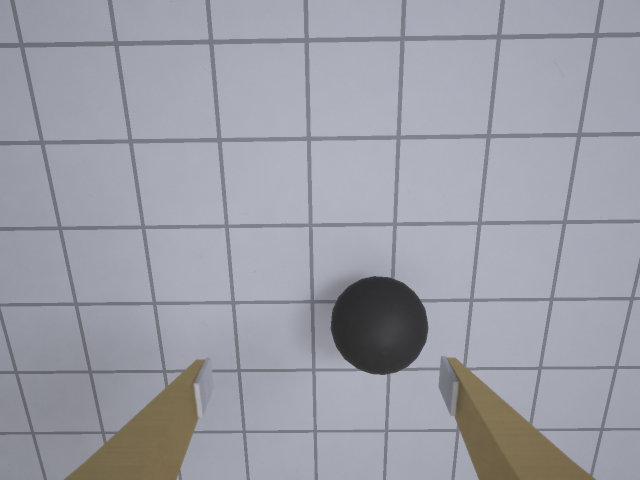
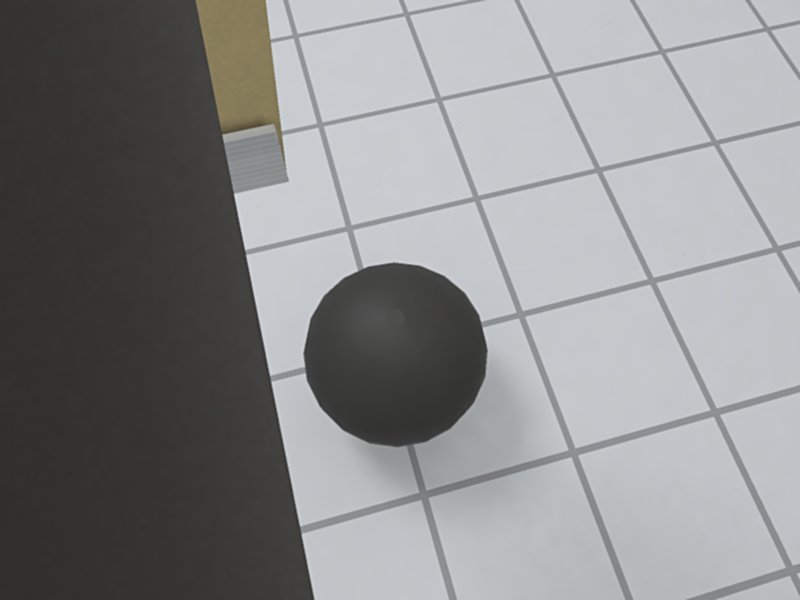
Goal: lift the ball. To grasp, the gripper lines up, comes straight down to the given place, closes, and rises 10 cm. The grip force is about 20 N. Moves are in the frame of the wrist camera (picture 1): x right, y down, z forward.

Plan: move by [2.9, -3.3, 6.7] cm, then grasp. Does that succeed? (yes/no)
no
